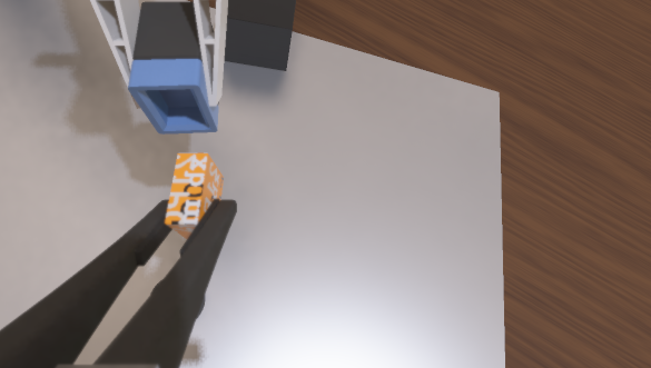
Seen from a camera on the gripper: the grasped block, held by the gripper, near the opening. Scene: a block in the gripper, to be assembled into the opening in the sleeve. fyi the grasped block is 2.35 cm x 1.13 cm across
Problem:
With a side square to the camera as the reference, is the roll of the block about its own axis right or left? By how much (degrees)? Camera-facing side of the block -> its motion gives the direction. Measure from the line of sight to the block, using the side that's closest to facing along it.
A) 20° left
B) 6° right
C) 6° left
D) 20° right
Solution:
A

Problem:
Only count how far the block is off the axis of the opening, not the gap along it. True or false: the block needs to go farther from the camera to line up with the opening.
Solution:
True

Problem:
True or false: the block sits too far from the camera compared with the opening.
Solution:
False

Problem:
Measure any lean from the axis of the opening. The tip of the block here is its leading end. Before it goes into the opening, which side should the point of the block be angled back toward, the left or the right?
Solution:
It should be angled back toward the left.

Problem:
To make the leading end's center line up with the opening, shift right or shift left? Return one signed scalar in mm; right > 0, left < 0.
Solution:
-11.6

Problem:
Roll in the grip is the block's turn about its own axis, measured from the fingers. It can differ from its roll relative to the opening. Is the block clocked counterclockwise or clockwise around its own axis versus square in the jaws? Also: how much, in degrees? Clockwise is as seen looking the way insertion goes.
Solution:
0°

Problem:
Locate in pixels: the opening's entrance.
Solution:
(177, 111)

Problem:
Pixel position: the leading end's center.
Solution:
(202, 165)

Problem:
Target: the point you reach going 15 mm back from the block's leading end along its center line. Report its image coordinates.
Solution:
(196, 201)

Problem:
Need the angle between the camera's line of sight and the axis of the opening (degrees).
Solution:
60

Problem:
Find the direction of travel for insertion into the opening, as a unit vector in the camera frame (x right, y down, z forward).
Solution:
[-0.08, -0.90, 0.42]

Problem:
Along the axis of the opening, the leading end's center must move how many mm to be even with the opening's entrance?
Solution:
29.7 mm

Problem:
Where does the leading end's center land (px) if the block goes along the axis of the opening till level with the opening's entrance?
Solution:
(206, 101)

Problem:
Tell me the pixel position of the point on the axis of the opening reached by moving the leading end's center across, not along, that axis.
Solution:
(170, 174)
